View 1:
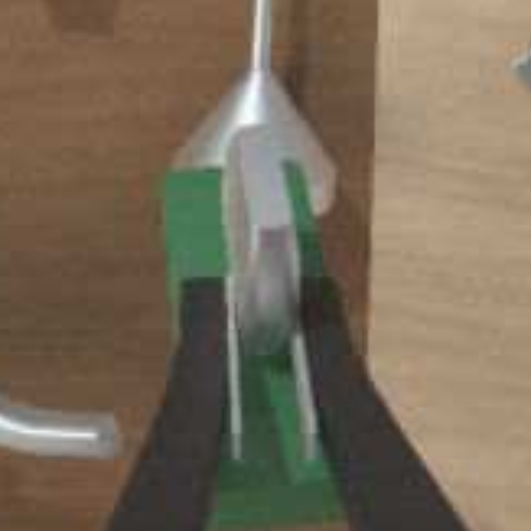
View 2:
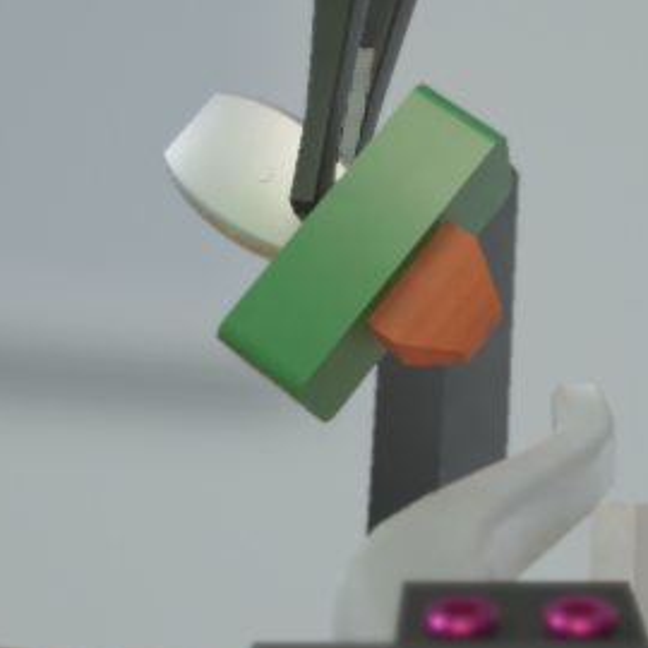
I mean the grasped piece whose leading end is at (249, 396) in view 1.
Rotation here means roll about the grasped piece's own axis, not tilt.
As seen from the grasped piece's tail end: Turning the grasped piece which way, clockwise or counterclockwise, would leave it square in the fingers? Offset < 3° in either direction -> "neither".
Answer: clockwise
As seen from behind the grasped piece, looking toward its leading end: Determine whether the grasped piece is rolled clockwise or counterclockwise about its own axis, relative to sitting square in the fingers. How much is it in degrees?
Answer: counterclockwise, 7°
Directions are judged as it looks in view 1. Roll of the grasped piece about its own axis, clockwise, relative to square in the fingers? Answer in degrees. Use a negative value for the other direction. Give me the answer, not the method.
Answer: -7
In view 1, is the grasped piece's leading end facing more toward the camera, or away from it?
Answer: away
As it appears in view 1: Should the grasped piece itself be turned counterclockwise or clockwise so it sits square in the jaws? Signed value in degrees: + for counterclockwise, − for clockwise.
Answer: -7
